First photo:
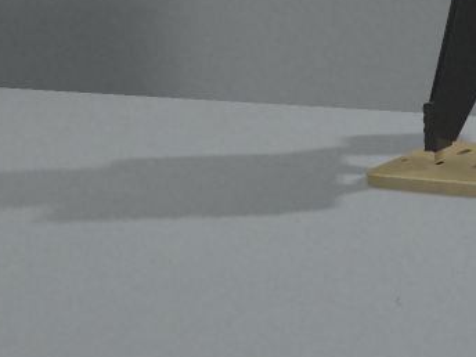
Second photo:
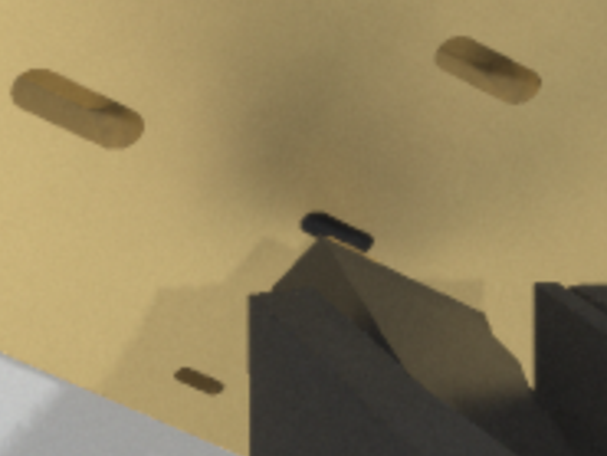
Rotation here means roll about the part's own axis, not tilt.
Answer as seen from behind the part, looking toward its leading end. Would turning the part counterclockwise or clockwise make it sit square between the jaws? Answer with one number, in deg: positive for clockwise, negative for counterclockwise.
-30

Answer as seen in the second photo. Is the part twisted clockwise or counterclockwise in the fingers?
clockwise
